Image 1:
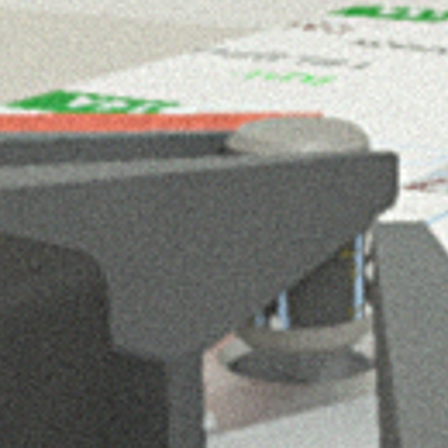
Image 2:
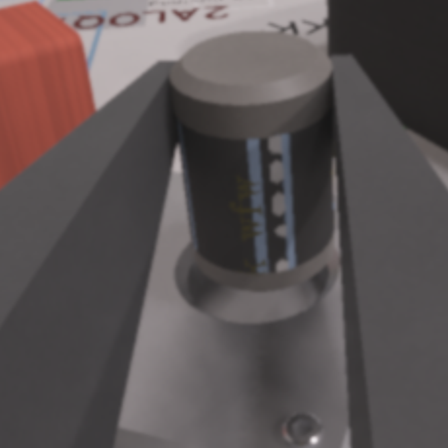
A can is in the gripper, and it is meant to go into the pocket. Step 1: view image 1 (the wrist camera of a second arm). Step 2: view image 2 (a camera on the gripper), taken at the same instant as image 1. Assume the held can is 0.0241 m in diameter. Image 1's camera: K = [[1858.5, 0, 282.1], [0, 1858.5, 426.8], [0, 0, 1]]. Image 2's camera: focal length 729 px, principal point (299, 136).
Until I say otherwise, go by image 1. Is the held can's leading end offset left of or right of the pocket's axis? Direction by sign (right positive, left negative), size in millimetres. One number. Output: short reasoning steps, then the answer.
Bottom at (301, 338), pocket at (300, 355)
Gap along the axis ≈ 4.0 mm
Pushed straight in, it lands at (302, 359)
Its miss has a component of 1.1 px right
Scale that way ≈ 5.75 px/mm
Offset = 1.1 / 5.75 = 0.2 mm
So: 0.2

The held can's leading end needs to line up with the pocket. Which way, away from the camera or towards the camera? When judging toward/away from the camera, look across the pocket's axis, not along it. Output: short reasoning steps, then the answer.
Image 1: bottom at (301, 338), pocket at (300, 355)
Image 2: bottom at (264, 252), pocket at (257, 264)
Let g be the gap along the axis, d the offset away from image 1's camera, and s the offset to the right in image 1
s ≈ 0.2 mm
In image 1 it looks 3.0 mm out along the axis: 0.95 g + 0.33 d = 3.0
In image 2 it looks 1.4 mm across the axis (right is positive): -0.54 d + 0.84 s = 1.4
Solving: g = 4.0 mm, d = -2.3 mm
So: Away
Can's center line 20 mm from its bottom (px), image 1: (299, 225)
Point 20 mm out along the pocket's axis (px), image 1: (299, 244)
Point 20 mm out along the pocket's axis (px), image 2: (249, 168)
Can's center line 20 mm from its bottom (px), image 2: (257, 152)
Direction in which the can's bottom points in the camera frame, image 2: [0.03, 0.87, 0.49]
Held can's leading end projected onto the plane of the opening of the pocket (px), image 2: (266, 270)
